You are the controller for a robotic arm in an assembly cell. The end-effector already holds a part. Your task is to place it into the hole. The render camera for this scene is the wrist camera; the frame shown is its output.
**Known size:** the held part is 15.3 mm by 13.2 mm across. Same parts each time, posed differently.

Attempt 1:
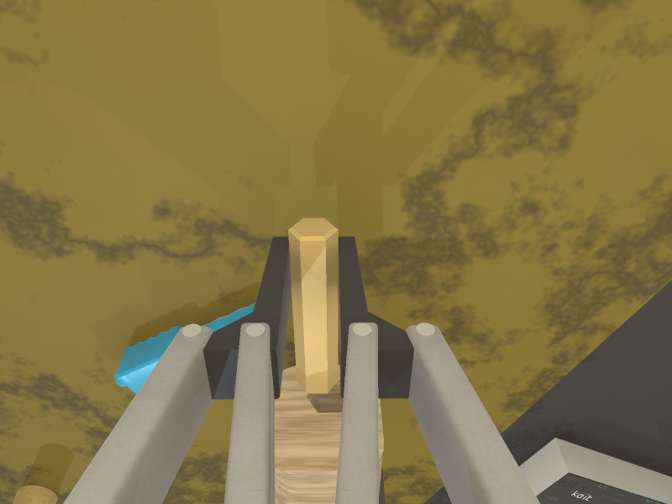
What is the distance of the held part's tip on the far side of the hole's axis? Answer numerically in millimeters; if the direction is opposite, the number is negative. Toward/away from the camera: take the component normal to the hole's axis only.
+0.3
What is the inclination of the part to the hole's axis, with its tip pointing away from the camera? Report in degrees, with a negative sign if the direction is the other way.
-5

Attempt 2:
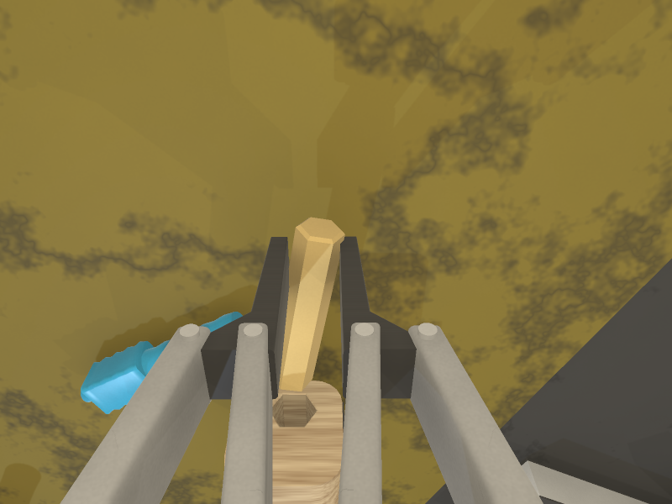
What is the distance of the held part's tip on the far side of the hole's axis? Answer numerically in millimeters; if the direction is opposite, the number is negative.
+3.6

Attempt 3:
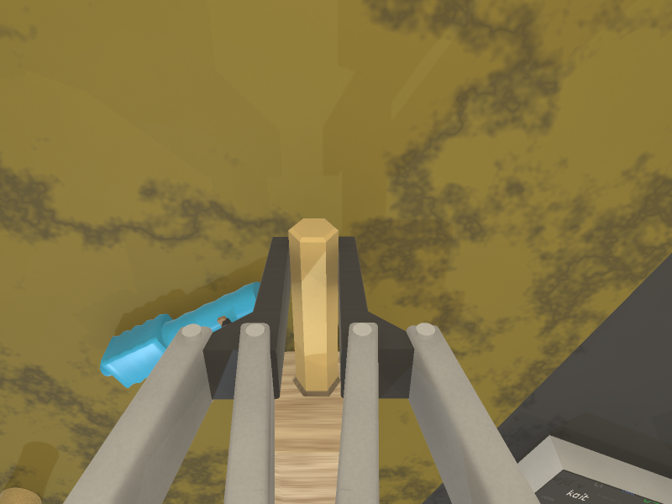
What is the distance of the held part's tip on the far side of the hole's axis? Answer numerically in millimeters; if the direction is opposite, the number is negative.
0.0
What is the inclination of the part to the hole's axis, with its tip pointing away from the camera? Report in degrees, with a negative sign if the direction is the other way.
0

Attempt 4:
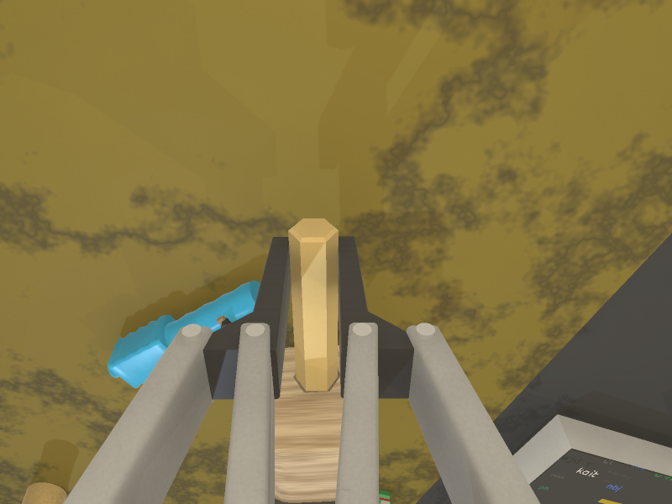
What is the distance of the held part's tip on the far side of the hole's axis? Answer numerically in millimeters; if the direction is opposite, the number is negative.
-2.6
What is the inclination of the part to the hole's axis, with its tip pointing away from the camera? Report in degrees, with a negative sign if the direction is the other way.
-2
